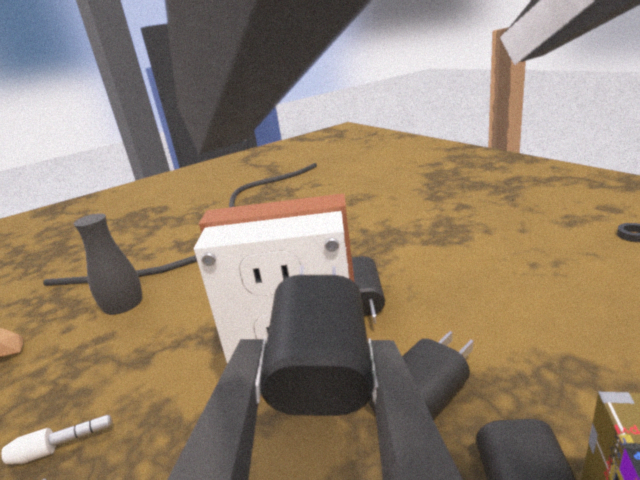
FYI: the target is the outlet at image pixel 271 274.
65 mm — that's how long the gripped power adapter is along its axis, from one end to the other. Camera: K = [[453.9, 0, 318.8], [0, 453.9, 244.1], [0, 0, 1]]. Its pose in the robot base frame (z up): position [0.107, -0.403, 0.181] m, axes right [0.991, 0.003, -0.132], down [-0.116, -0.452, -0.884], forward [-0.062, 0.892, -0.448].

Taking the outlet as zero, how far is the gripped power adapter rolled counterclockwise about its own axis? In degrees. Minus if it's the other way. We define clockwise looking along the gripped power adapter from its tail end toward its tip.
-8

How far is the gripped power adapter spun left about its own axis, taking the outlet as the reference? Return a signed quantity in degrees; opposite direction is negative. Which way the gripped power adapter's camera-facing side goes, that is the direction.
-8

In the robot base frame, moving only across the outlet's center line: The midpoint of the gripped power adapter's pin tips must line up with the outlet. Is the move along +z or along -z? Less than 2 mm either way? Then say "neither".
-z

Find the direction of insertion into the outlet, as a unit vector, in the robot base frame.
[0.00, 1.00, 0.00]

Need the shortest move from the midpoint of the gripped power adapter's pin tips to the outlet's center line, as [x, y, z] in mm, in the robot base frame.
[-22.6, 0.0, -9.2]

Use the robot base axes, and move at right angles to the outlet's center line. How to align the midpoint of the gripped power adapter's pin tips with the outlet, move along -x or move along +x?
-x

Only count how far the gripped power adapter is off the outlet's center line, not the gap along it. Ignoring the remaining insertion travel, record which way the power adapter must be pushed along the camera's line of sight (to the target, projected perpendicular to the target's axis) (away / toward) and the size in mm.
Away, 14.4 mm
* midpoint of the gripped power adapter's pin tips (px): (317, 272)
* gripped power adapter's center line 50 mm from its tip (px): (317, 355)
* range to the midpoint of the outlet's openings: 20.6 cm
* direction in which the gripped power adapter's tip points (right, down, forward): [0.00, -0.45, 0.89]
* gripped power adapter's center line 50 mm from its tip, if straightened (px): (317, 355)
